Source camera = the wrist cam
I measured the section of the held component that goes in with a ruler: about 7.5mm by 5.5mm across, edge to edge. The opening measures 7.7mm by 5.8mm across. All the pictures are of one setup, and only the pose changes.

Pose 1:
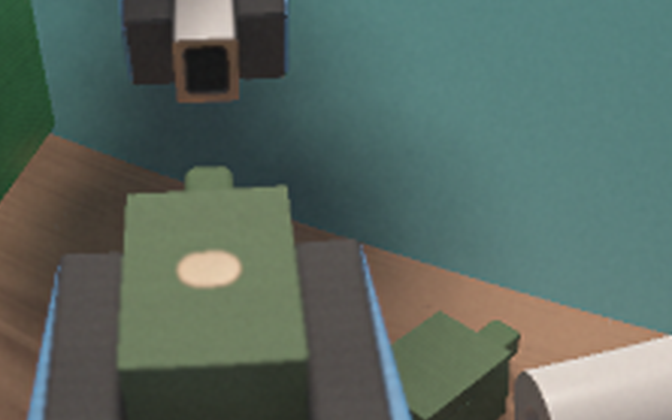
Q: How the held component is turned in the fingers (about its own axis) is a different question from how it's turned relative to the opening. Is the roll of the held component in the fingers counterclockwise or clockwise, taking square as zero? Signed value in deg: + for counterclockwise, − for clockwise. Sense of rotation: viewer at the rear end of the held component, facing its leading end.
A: 0
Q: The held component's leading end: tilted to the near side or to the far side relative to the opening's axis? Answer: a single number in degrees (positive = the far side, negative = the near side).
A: 0
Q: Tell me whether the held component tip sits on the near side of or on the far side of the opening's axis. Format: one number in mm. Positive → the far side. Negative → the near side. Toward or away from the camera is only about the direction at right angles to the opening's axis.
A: 0.0
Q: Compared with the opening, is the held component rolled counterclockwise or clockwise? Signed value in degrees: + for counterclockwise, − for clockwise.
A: 0
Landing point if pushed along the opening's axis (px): [206, 70]

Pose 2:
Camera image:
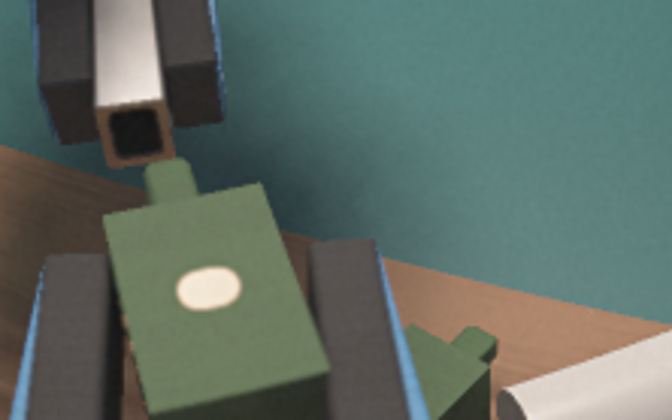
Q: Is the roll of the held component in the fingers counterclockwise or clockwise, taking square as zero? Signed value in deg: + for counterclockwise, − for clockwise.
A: -1
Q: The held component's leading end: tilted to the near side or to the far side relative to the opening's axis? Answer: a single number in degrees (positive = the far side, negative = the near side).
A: -5
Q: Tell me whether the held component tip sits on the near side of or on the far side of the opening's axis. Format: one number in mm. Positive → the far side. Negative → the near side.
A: -1.2
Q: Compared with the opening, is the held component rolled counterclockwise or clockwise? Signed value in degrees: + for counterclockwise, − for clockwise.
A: -3
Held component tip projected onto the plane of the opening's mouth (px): [160, 125]

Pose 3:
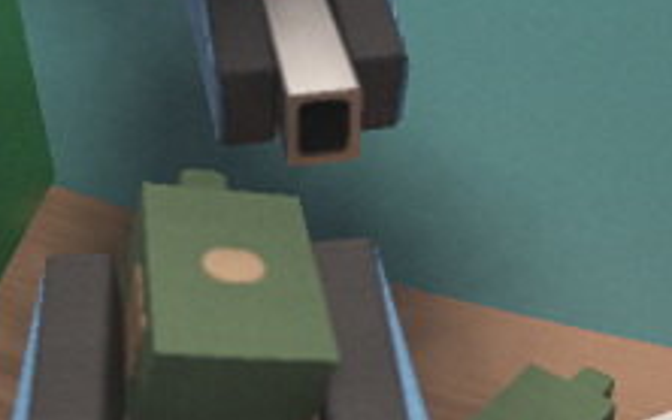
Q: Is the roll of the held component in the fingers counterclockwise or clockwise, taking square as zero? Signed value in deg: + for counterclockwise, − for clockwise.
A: -15
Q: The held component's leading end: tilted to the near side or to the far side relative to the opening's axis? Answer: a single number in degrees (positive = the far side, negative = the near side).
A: 0
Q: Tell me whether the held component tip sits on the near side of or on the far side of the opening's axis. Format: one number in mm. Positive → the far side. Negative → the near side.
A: 5.2
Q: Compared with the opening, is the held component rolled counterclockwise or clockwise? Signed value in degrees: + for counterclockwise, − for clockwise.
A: -15
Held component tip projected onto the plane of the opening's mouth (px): [197, 188]

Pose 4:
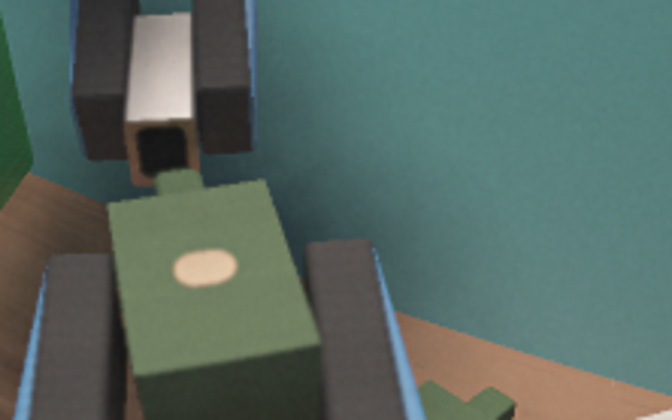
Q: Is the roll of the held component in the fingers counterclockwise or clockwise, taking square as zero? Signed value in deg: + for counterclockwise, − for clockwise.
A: 0
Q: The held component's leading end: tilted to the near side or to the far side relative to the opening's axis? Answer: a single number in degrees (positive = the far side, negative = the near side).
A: 1
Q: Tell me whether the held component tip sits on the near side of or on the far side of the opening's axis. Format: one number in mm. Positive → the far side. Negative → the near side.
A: -0.3
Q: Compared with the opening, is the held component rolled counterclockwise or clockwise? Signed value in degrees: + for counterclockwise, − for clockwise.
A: -1
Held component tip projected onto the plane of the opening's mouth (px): [178, 151]

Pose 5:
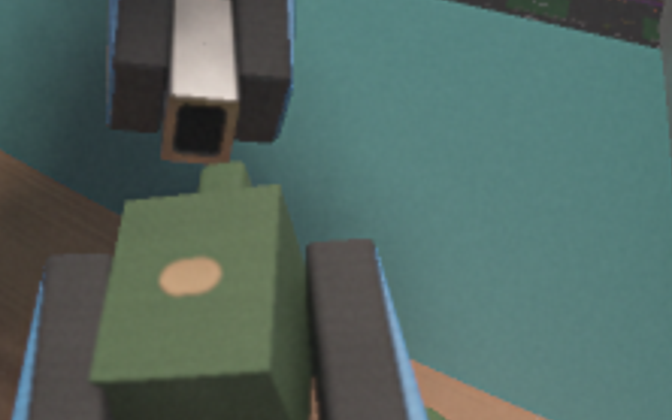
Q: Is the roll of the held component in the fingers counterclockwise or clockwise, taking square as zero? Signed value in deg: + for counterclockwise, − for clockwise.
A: 11
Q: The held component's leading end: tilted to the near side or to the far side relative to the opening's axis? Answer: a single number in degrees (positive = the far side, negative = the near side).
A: -3
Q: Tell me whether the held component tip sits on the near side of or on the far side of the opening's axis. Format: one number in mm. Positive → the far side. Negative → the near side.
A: 0.5
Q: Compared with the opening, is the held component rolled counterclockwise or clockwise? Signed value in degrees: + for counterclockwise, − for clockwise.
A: 22
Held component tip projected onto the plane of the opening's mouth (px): [227, 132]

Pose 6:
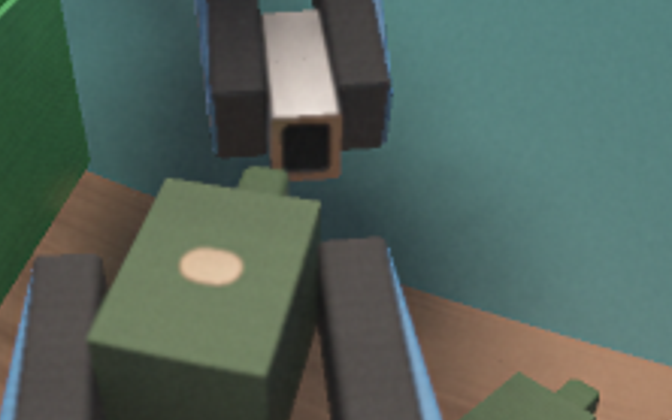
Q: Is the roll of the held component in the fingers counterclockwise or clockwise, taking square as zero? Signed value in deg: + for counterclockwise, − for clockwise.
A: 0
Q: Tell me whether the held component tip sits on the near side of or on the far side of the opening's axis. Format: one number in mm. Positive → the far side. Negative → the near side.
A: -1.2
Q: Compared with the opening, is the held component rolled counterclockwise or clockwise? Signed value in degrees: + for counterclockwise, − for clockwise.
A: 0
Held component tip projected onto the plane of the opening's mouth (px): [265, 146]

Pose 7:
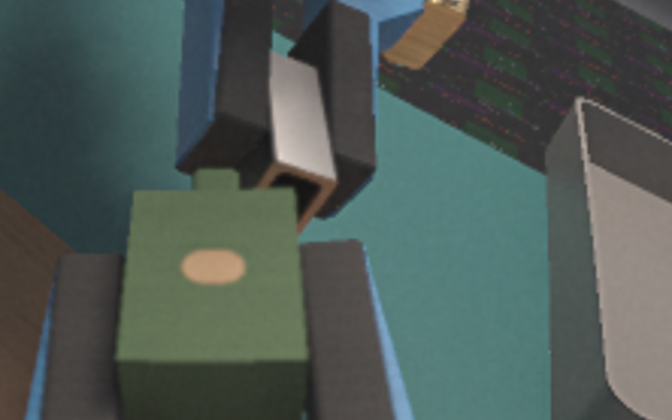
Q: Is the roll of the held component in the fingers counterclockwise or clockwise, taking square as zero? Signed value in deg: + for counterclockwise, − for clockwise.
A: -2
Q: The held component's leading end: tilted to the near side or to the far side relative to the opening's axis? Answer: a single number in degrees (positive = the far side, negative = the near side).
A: 1
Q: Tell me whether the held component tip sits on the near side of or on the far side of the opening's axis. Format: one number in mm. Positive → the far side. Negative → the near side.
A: -4.6
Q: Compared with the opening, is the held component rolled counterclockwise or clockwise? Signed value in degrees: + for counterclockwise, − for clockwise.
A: 27
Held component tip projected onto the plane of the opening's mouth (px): [216, 177]

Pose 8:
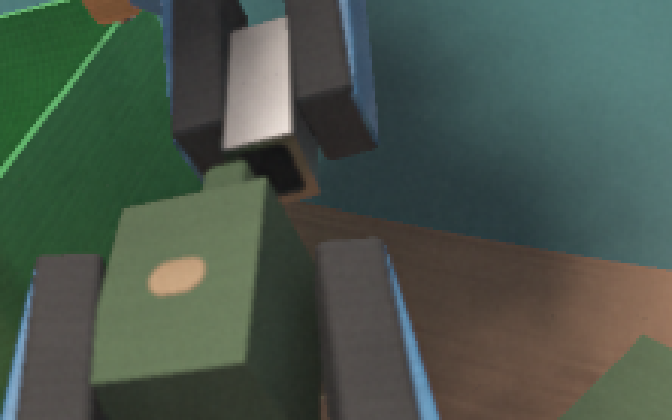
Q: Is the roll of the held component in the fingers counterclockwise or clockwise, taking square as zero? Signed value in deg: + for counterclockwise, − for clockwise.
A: 21
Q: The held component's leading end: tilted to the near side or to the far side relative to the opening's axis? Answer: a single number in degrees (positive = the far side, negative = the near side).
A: -2
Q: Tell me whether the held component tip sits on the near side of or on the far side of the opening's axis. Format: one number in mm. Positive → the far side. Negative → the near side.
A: 1.4
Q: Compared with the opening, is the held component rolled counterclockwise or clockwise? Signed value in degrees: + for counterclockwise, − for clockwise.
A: 2
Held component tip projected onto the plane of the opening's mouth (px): [237, 180]
